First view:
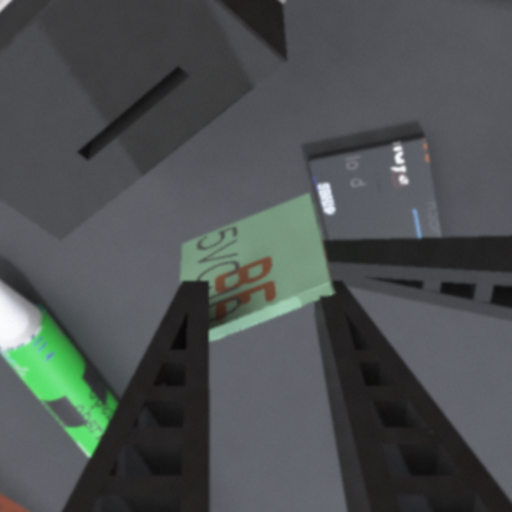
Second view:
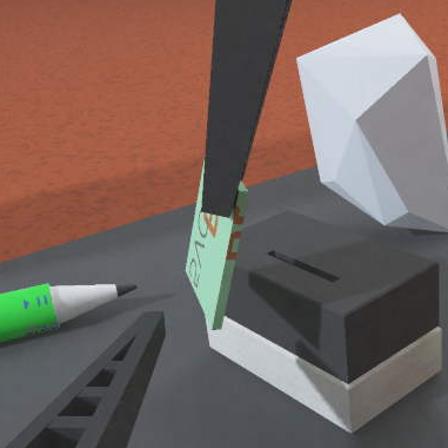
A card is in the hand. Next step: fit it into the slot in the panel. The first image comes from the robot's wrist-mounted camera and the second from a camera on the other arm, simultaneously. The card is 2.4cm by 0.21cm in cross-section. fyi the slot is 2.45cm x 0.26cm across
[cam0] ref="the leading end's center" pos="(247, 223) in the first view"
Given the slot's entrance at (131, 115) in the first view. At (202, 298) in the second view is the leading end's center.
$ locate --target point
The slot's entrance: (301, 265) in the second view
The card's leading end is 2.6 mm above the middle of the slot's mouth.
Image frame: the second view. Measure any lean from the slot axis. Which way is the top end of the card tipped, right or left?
It's tipped right.

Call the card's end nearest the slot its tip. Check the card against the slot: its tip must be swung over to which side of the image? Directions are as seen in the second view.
Right

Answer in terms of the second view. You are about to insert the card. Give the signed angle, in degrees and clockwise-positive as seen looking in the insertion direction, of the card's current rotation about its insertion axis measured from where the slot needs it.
+21°

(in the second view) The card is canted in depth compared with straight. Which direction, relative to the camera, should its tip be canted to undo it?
Toward the camera

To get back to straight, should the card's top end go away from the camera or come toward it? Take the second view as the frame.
Away

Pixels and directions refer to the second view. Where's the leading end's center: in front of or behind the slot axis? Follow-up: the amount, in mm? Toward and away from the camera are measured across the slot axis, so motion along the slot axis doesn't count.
in front, 16 mm

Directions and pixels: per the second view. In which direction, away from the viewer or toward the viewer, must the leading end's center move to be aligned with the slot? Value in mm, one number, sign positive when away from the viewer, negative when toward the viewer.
16

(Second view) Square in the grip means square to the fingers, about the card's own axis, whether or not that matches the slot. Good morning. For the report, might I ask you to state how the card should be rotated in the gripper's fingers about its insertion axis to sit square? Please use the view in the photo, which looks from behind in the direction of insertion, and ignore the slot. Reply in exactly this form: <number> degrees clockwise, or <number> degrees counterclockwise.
24 degrees clockwise

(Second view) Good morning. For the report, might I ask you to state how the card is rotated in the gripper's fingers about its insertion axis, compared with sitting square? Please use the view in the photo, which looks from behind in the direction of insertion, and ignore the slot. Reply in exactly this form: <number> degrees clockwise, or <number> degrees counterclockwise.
24 degrees counterclockwise

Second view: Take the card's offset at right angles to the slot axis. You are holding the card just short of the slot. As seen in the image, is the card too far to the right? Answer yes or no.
No
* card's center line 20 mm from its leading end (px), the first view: (252, 278)
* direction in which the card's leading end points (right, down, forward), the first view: [0.00, -0.40, 0.92]
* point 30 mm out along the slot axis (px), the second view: (291, 148)
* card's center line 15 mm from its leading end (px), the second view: (213, 239)
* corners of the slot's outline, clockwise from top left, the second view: (265, 253), (273, 250), (340, 278), (332, 282)
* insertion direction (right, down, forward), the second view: [0.07, 0.90, 0.43]
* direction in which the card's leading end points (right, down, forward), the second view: [-0.23, 0.87, 0.43]
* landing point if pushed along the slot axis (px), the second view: (203, 309)
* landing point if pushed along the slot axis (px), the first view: (247, 213)
